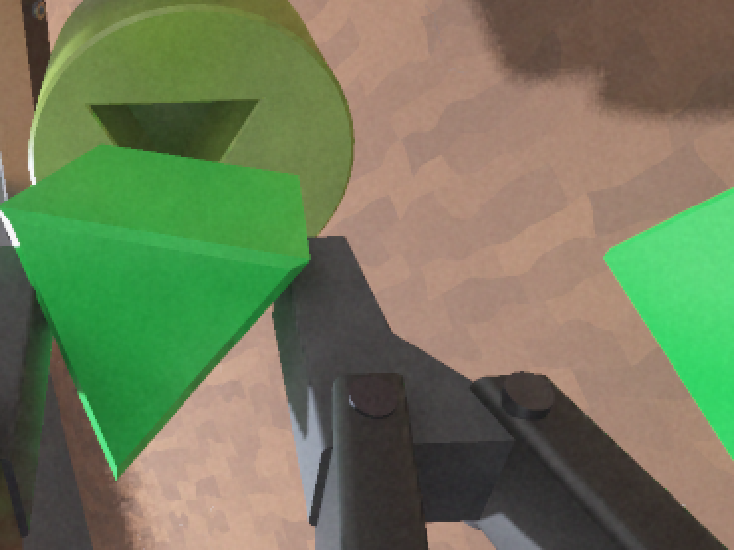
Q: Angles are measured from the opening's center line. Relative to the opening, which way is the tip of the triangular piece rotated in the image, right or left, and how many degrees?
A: Right, 8 degrees

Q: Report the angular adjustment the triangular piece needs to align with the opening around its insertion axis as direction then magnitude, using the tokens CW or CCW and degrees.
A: CCW 8

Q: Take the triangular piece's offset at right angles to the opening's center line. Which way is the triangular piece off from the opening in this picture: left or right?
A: right

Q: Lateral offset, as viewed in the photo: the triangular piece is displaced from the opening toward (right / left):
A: Right

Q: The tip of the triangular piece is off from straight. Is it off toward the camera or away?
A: away

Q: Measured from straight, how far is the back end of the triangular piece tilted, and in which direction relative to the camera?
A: 20°, toward the camera

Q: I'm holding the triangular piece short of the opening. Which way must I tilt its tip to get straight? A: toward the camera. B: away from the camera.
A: A

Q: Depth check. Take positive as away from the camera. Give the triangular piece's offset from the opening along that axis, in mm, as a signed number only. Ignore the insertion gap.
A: -2.2
